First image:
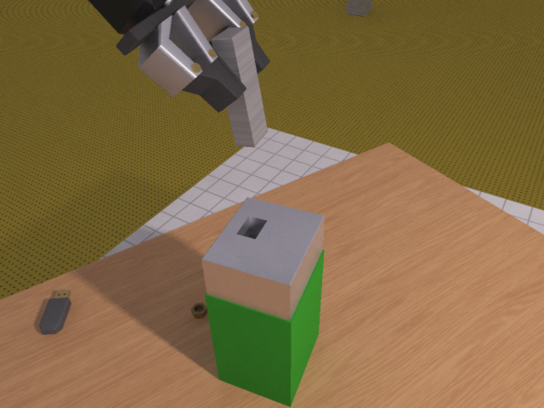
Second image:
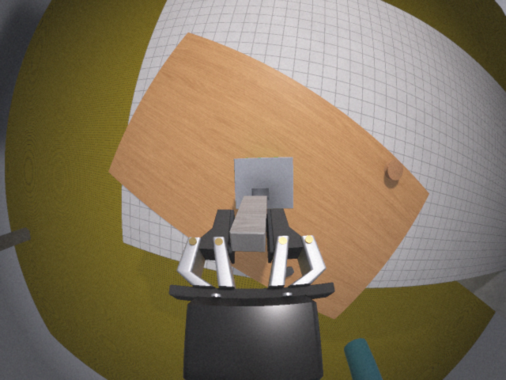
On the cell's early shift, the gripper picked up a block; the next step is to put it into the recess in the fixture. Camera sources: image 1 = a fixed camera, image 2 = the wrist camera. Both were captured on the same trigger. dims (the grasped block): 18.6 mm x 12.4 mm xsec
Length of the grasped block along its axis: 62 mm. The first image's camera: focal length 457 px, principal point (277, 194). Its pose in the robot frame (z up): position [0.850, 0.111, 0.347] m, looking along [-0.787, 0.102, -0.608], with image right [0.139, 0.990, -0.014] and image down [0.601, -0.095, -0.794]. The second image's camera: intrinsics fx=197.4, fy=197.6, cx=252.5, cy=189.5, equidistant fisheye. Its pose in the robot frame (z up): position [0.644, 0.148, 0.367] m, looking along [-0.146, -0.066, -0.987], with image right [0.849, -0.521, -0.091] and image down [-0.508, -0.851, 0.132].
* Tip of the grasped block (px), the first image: (252, 139)
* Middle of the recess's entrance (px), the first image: (252, 227)
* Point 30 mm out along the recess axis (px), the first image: (249, 192)
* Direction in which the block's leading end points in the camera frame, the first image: [0.15, 0.81, 0.56]
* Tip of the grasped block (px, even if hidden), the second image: (255, 203)
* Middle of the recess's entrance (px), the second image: (260, 194)
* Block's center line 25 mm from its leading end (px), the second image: (253, 215)
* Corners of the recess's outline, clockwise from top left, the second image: (251, 188), (268, 188), (269, 200), (251, 200)
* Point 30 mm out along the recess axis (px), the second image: (258, 198)
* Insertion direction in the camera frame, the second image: [0.09, -0.13, 0.99]
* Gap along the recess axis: 69.8 mm
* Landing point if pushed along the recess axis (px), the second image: (260, 191)
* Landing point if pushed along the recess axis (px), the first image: (257, 228)

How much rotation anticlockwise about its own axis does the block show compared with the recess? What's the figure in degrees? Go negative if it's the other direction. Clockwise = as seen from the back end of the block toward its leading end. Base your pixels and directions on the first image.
-1

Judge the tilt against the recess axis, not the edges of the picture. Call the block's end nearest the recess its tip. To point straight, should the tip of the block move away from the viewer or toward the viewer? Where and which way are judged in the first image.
away

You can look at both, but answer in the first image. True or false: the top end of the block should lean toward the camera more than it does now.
True

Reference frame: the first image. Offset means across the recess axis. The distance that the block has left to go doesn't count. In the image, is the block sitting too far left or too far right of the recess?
Right

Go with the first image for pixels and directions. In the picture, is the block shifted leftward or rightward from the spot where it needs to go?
It's shifted rightward.

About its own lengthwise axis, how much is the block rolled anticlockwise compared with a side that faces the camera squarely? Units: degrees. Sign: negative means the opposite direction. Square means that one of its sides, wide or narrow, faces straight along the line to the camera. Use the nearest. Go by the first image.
-31
